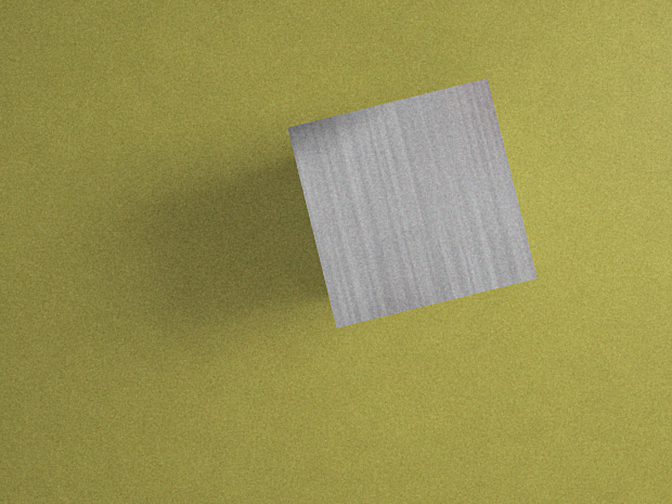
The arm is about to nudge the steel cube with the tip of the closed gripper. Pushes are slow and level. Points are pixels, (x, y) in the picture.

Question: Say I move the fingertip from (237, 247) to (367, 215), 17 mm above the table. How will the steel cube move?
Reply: It slides along with almost no turn.
